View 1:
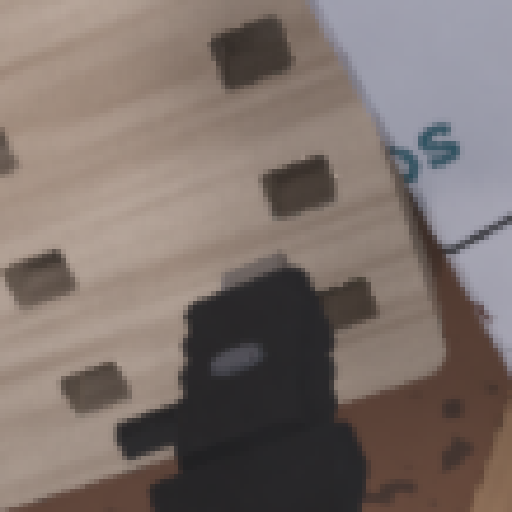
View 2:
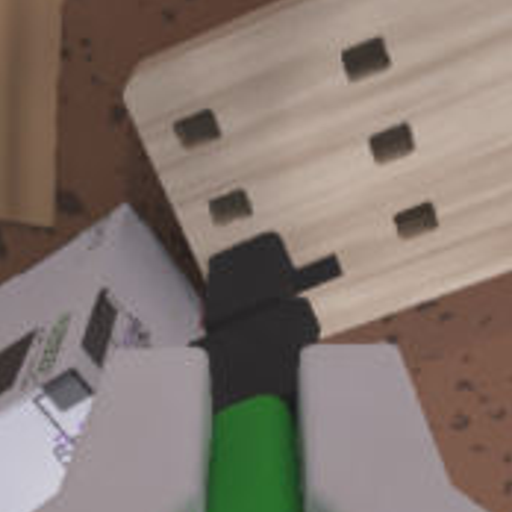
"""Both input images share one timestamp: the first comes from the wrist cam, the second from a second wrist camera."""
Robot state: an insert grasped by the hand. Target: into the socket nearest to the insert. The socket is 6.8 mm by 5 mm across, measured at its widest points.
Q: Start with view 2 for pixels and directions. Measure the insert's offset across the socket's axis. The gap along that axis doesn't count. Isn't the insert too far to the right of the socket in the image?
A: Yes
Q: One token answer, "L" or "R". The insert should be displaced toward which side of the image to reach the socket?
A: L
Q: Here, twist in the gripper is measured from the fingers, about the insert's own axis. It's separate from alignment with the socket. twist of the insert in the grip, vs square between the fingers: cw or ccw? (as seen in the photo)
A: ccw
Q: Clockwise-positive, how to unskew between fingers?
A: +22°
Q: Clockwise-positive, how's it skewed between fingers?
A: -22°
